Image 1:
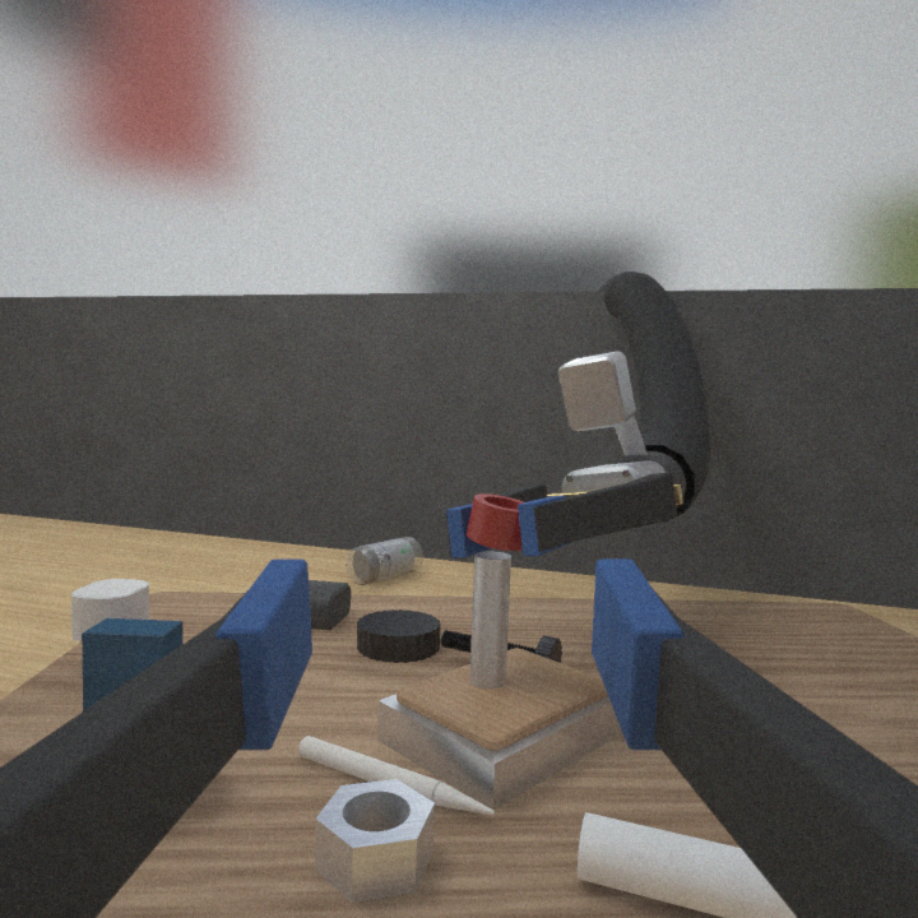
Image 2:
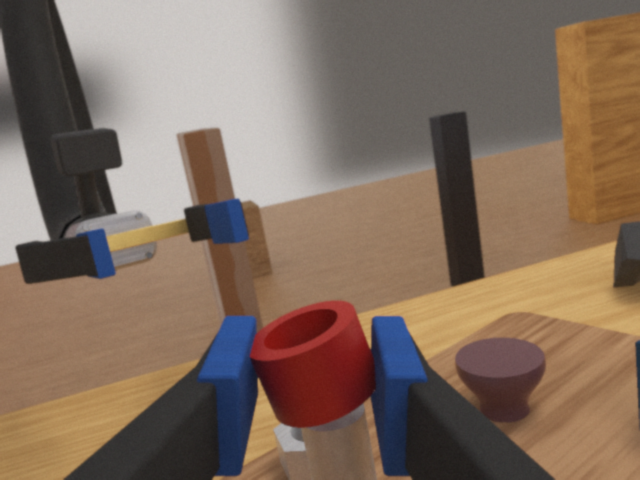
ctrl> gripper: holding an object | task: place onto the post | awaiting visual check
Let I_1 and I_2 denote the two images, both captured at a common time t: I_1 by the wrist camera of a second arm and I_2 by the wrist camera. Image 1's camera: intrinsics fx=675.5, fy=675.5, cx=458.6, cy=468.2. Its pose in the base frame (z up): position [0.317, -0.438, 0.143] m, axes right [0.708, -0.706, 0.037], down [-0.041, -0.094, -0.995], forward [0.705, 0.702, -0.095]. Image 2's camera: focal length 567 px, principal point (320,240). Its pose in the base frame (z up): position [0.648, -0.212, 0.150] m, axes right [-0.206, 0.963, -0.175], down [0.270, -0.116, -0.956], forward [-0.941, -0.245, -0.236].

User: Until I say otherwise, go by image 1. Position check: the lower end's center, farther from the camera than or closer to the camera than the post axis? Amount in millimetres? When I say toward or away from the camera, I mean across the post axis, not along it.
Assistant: farther, 1.7 mm
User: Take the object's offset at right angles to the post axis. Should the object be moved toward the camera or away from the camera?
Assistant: toward the camera
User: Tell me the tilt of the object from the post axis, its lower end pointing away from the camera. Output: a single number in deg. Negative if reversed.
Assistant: 5
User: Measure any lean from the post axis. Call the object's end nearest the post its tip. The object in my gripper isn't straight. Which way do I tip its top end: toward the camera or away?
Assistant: Away from the camera.
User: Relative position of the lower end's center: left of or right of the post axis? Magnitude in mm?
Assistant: right, 1.0 mm
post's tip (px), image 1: (493,555)
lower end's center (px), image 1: (496,540)
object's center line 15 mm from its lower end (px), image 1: (503,507)
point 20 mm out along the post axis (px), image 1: (494,509)
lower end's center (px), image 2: (326,392)
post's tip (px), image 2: (331,411)
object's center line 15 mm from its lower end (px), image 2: (303,336)
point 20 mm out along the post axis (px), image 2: (316,334)
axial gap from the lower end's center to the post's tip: 6.3 mm
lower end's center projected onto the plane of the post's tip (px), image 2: (331,416)
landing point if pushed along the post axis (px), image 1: (495,554)
